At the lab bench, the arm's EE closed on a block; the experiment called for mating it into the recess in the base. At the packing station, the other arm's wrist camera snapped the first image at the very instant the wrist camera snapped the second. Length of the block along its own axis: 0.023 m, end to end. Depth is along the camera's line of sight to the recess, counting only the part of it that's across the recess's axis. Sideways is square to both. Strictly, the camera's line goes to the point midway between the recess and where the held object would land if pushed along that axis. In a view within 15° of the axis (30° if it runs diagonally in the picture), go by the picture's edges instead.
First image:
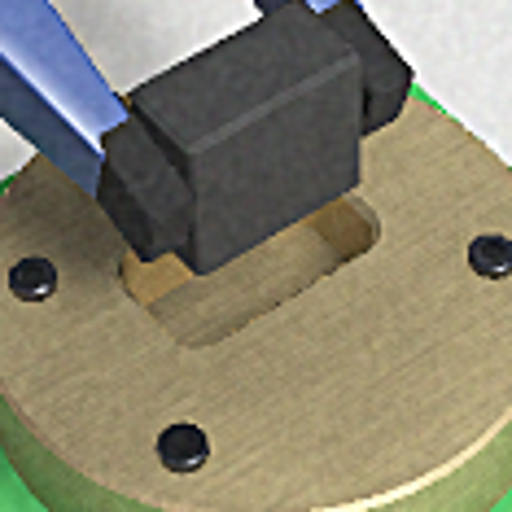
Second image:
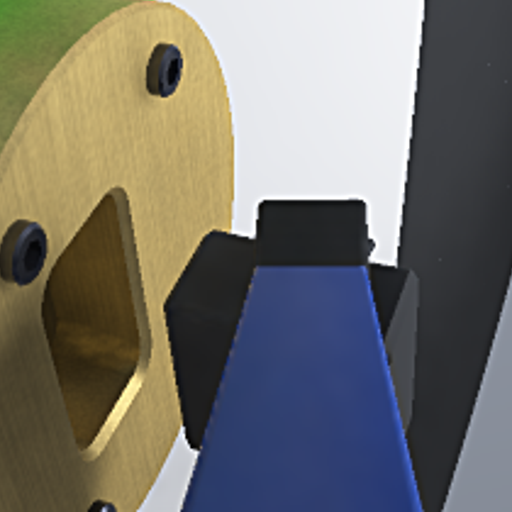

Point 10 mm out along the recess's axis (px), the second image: (186, 353)
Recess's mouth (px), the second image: (103, 330)
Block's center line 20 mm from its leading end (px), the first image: (246, 87)
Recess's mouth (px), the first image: (245, 246)

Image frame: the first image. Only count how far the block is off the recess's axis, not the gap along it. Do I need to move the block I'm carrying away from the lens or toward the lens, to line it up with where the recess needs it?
I need to move it away from the lens.

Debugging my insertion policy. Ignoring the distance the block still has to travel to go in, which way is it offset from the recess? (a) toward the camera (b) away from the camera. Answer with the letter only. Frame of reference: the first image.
a
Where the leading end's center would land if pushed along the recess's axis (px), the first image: (254, 257)
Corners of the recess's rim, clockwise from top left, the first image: (105, 259), (297, 148), (385, 232), (189, 350)

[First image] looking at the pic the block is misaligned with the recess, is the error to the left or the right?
to the right

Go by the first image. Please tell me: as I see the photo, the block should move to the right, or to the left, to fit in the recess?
To the left
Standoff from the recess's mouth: 10.1 mm
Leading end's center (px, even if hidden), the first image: (251, 202)
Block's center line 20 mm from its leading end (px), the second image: (374, 383)
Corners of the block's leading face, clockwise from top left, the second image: (205, 234), (221, 372), (185, 440), (162, 304)
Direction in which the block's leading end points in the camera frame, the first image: [0.08, 0.78, 0.62]
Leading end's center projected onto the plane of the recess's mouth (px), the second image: (111, 319)
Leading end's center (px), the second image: (194, 342)
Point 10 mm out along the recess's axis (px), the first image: (242, 192)

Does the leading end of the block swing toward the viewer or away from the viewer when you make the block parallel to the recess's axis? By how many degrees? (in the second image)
0 degrees

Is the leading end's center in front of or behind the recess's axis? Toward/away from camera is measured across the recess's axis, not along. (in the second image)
Behind
